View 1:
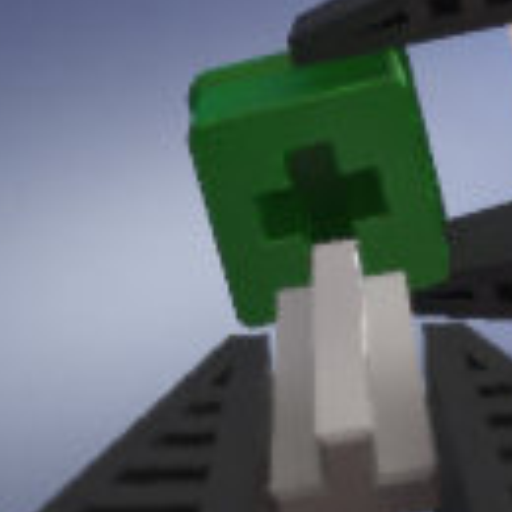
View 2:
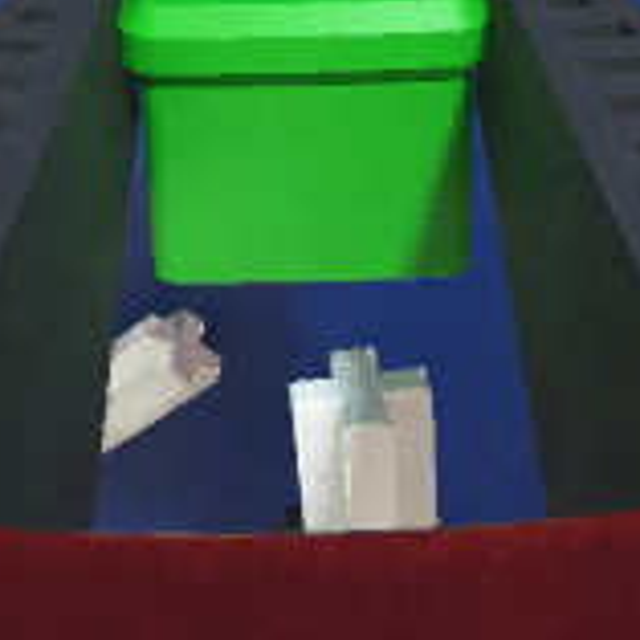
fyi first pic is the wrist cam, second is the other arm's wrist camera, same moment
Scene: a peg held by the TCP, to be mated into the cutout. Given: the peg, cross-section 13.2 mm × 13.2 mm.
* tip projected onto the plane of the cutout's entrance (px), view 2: (357, 210)
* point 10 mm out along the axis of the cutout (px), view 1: (321, 233)
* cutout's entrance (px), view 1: (320, 206)
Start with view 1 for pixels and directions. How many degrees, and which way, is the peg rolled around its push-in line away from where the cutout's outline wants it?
4.6° clockwise.
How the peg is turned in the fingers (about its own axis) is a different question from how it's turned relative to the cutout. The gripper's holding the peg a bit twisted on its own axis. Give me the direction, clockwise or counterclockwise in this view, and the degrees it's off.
Counterclockwise, 5.9°
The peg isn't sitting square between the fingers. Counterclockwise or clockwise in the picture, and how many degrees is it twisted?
Counterclockwise, 5.9°
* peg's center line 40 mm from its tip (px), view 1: (356, 496)
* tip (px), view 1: (344, 298)
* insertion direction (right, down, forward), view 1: [-0.02, -0.11, 0.99]
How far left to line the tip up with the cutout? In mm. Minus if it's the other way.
2.0
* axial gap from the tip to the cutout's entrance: 20.6 mm
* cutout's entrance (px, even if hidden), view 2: (311, 205)
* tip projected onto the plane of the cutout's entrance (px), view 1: (339, 236)
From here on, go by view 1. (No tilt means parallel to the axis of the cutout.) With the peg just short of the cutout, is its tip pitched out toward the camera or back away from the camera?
Out toward the camera
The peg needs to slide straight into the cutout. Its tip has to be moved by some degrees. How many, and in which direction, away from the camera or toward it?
2.8 degrees, away from the camera.
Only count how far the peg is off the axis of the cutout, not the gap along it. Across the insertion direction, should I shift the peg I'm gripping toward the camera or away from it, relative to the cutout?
I should shift it toward the camera.
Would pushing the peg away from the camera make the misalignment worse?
Yes
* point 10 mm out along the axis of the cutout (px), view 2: (313, 292)
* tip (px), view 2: (359, 384)
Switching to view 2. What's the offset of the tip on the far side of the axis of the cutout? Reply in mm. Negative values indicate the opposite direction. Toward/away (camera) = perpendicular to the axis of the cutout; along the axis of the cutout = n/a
-1.2
